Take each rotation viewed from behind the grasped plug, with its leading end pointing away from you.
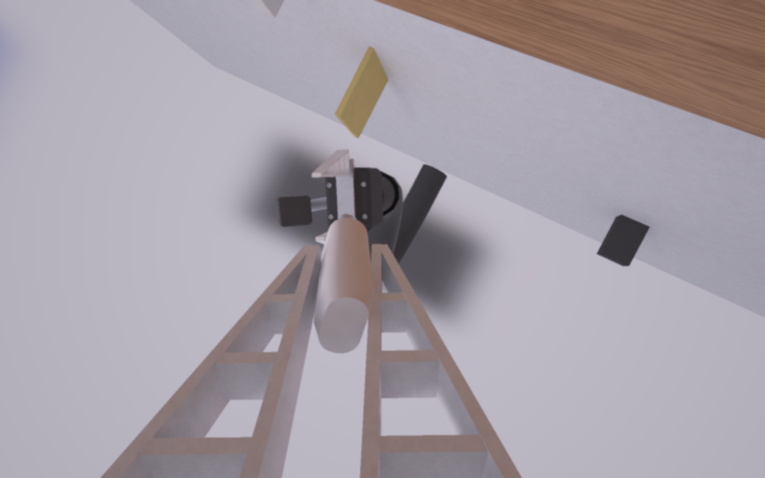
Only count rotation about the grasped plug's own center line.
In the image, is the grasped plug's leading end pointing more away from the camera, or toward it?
away
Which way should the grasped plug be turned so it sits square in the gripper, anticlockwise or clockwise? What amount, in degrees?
18° anticlockwise
